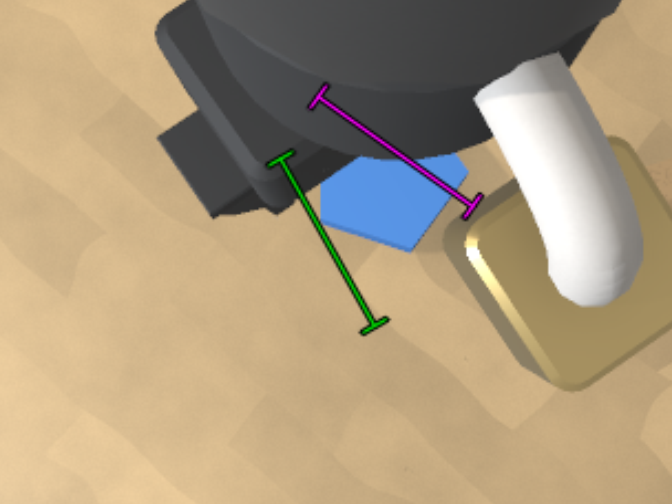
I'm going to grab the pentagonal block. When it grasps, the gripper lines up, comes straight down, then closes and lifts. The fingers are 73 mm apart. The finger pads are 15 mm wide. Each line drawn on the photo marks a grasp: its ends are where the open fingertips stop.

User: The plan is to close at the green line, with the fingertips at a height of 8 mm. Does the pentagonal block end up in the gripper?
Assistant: No.
